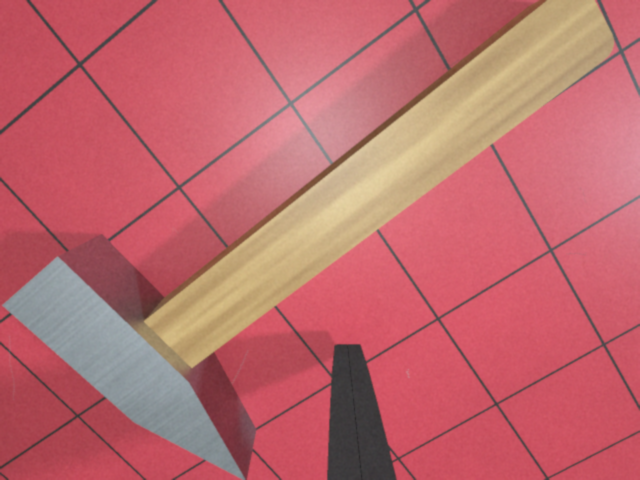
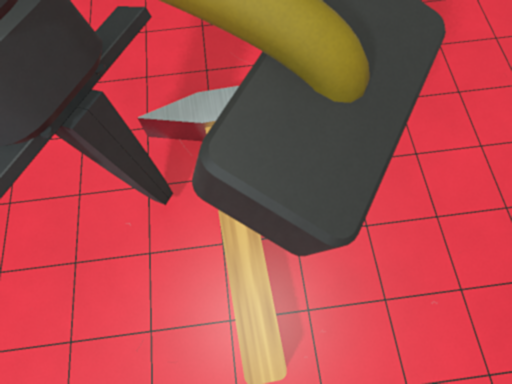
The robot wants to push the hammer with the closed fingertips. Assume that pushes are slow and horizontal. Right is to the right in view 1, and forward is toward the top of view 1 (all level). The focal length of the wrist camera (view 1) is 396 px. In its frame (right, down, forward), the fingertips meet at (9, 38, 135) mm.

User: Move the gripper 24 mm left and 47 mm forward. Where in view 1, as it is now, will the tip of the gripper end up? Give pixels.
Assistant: (270, 216)

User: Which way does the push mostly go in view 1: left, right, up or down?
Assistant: up

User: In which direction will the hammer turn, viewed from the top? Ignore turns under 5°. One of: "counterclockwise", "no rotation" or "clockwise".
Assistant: counterclockwise
